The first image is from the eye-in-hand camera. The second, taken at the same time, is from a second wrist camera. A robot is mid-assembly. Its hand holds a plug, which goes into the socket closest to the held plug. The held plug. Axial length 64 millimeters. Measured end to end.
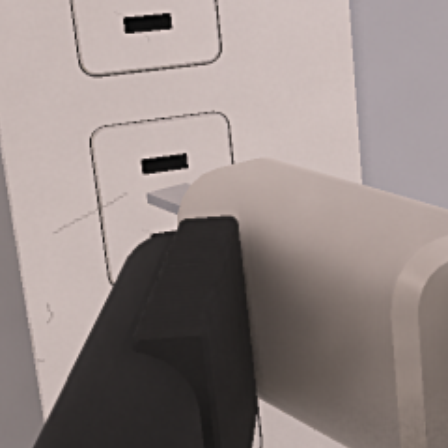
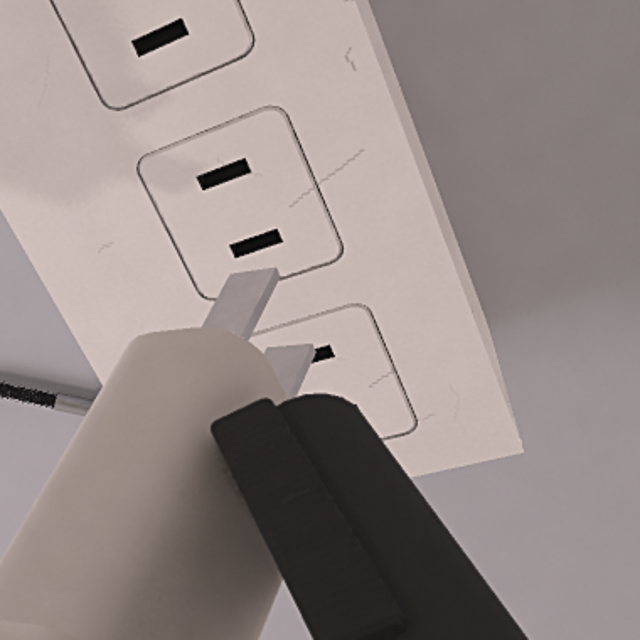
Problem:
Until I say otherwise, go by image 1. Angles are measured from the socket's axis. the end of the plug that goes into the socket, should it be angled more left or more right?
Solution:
right

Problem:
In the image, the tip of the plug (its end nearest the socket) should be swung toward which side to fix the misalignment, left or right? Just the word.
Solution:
right

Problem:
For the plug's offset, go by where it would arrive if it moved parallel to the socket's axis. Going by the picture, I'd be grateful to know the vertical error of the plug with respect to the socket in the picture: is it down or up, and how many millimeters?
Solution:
Up, 2.4 mm

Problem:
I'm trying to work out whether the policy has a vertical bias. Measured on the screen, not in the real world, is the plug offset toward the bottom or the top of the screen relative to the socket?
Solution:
Top

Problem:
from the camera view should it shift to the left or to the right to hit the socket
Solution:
to the right

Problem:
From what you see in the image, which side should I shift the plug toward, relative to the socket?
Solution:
The right

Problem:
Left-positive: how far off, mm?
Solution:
3.9 mm
